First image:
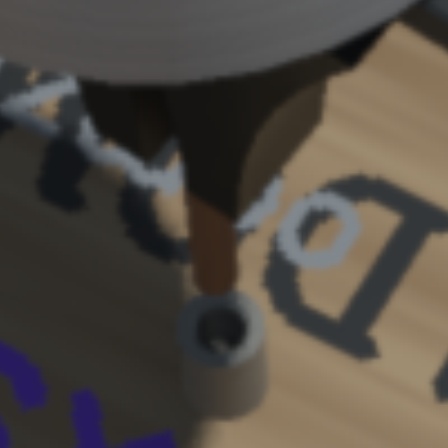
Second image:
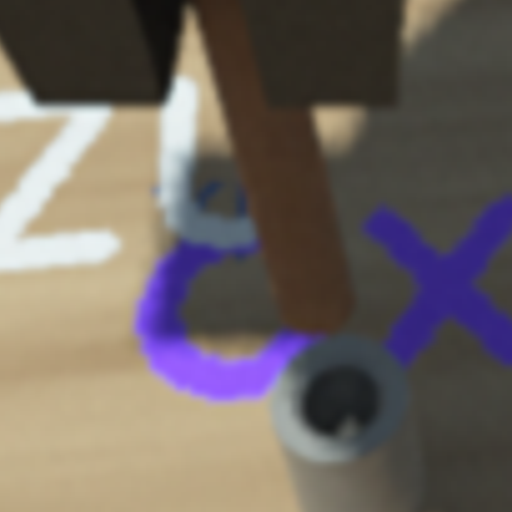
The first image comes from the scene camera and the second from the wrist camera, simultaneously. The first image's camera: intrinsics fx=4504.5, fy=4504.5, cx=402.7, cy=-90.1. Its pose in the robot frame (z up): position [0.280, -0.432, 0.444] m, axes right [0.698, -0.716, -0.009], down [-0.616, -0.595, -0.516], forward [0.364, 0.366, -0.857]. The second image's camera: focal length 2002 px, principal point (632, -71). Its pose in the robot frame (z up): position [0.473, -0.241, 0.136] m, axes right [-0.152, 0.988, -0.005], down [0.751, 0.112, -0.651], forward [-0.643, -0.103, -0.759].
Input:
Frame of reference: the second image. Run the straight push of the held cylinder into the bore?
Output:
Yes. It's lined up and straight, so push it straight in.
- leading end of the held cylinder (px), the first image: (215, 274)
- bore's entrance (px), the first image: (220, 327)
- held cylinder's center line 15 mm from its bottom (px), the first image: (209, 208)
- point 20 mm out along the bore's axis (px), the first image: (212, 241)
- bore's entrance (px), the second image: (339, 397)
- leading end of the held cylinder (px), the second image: (316, 303)
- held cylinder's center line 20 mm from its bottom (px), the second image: (269, 117)
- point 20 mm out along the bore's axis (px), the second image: (300, 237)
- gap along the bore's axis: 12.4 mm
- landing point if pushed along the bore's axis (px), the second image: (339, 397)
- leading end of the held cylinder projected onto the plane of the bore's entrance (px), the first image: (220, 327)
